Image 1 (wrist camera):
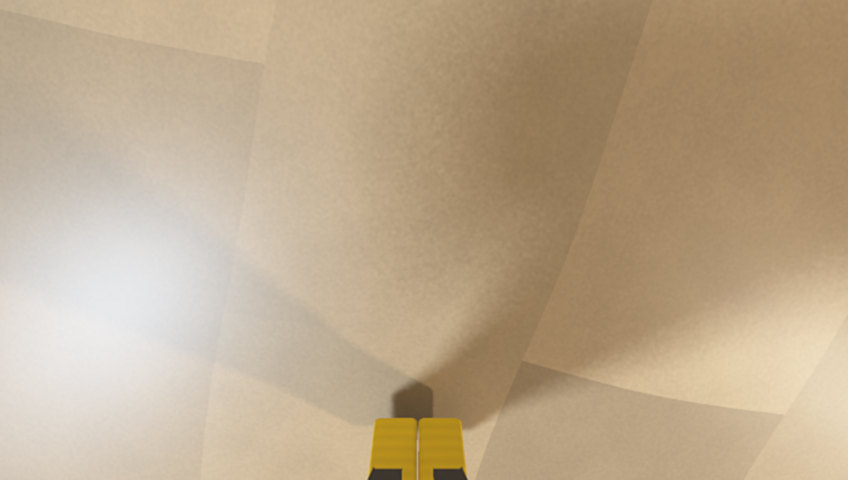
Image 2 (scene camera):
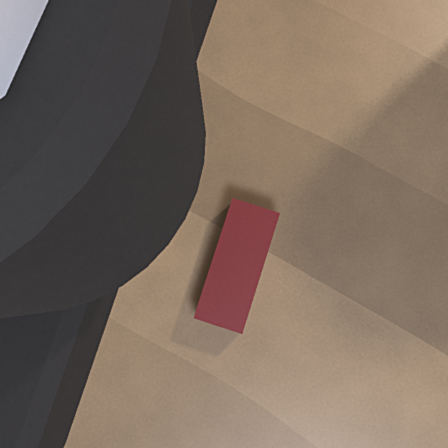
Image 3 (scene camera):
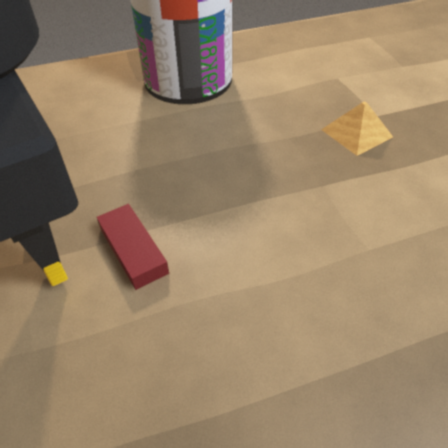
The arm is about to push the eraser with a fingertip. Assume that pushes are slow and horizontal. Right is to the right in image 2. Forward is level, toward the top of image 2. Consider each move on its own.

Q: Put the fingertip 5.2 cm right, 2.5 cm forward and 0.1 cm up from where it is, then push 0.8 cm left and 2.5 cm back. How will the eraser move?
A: It slides along with almost no turn.

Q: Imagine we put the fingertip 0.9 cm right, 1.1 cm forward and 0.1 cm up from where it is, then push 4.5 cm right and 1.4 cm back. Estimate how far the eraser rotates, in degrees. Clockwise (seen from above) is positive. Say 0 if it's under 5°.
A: 43

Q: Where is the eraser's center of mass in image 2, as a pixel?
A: (237, 265)
